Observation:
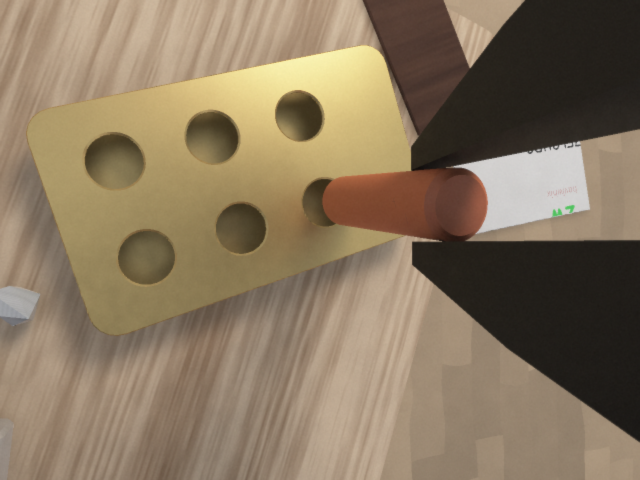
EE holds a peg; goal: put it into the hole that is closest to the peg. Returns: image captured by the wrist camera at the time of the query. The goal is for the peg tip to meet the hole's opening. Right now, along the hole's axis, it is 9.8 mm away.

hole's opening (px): [325, 202]
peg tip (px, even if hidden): [343, 200]
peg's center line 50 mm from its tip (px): [406, 203]
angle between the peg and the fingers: 6 degrees
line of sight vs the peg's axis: 23 degrees
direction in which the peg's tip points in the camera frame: [-0.34, -0.09, 0.94]
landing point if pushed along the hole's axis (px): [334, 202]
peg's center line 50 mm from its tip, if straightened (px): [404, 187]

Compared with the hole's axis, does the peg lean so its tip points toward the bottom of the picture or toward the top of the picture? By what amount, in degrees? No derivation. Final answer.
up, 6 degrees

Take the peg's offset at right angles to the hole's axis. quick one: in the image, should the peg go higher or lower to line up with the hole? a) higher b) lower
a

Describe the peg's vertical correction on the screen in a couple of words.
Move it up

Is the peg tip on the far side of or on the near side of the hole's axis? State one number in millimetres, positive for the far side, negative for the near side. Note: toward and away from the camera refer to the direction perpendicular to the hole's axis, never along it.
3.9

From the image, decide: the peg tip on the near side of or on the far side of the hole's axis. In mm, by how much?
far side, 3.9 mm
